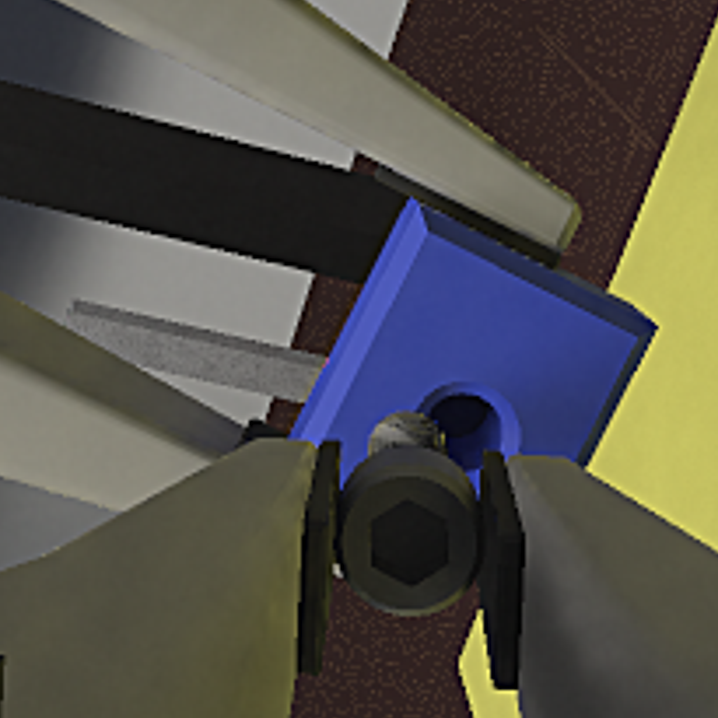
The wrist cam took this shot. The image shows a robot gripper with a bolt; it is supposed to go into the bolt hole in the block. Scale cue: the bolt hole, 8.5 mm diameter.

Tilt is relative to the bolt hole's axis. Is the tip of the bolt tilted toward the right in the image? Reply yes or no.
yes
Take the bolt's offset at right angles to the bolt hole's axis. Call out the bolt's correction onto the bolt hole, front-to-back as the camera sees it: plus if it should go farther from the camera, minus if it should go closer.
+3 mm
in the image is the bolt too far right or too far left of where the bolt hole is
too far left
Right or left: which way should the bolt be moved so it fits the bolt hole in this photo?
right
